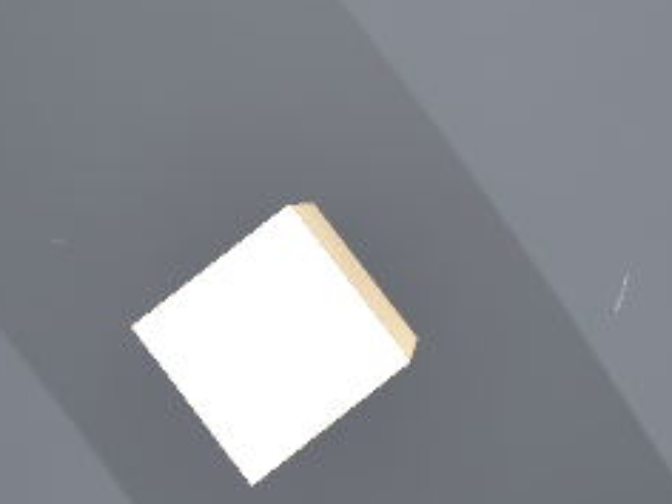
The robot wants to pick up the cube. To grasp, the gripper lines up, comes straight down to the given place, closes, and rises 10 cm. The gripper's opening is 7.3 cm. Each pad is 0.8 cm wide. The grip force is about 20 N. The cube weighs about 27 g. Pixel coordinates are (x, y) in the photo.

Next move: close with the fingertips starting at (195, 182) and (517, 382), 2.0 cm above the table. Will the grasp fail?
Yes
